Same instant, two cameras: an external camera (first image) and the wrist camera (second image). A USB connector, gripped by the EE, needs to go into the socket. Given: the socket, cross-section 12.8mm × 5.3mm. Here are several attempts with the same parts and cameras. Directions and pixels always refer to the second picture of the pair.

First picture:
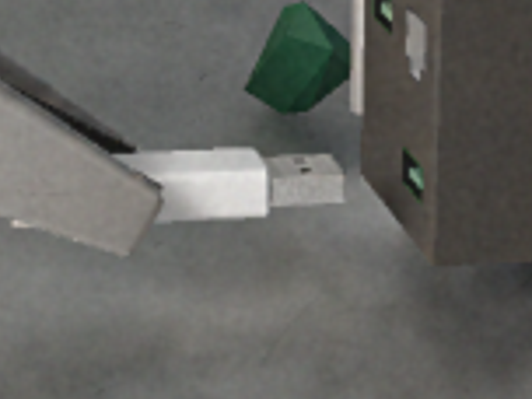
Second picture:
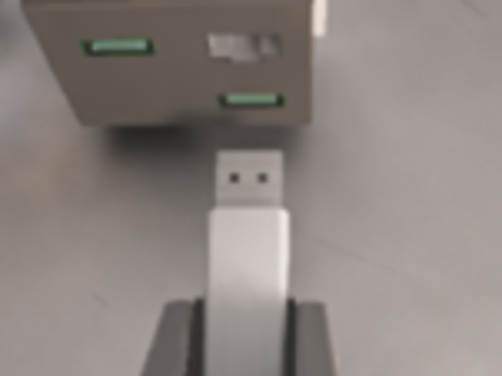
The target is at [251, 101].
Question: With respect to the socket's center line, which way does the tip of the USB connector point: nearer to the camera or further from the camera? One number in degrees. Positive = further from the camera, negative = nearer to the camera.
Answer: 0.0

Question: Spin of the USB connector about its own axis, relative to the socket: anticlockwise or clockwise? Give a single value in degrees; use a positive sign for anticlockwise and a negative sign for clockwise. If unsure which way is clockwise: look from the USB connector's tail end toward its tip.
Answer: 0.0

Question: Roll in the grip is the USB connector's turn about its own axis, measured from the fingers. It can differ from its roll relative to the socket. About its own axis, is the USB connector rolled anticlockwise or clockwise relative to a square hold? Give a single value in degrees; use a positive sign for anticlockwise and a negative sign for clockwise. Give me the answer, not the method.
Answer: 0.0

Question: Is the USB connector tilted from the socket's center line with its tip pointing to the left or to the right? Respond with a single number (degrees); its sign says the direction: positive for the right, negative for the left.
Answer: 0.0

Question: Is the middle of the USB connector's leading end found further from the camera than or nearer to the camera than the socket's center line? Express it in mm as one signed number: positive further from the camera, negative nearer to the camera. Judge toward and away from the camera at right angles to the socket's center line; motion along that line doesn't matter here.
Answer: 0
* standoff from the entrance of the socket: 12 mm

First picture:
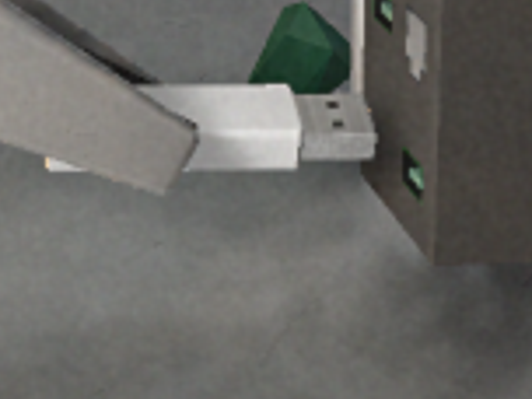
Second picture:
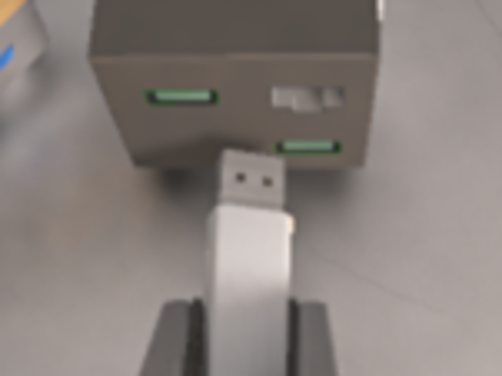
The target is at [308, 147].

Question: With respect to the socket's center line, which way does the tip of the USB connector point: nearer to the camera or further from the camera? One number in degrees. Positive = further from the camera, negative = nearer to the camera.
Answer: 1.8

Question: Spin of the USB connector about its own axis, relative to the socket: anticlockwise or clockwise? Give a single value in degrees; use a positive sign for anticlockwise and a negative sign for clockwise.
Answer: -19.4

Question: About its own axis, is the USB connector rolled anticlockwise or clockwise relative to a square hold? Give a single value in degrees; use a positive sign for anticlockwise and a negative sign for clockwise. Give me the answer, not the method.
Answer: -19.4

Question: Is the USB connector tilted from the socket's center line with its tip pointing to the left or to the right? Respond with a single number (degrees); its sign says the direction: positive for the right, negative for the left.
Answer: 0.4

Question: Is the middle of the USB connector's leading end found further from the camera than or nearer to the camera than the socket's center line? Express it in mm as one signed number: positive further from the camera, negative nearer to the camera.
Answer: -5
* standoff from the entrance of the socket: 4 mm

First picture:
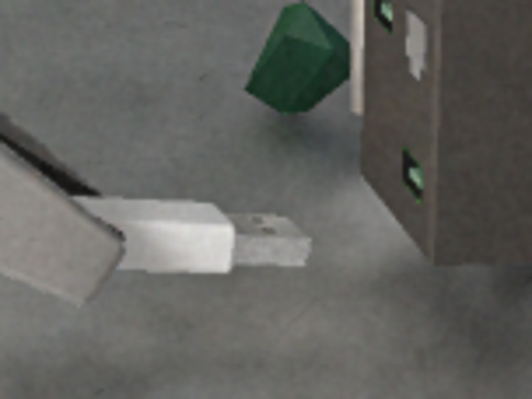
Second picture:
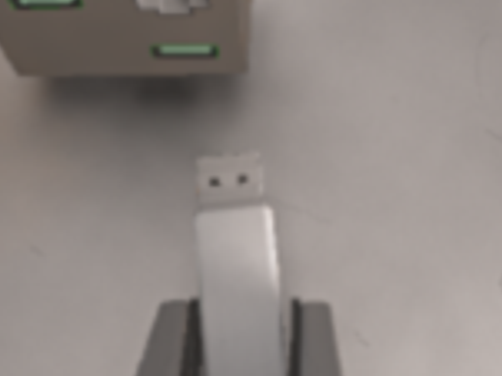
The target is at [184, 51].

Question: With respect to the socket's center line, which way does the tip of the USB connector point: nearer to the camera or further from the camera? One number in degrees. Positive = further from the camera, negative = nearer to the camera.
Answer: 8.1

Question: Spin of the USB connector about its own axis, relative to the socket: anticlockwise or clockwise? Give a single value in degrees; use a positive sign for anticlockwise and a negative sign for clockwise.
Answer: 0.8

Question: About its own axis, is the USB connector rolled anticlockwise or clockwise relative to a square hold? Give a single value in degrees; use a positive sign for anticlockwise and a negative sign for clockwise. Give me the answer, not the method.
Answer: 0.4

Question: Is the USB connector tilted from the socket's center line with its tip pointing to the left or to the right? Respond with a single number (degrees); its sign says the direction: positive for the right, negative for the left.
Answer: -5.6

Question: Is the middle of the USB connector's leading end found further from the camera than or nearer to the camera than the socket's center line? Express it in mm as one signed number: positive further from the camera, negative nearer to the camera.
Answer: 6
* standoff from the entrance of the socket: 20 mm
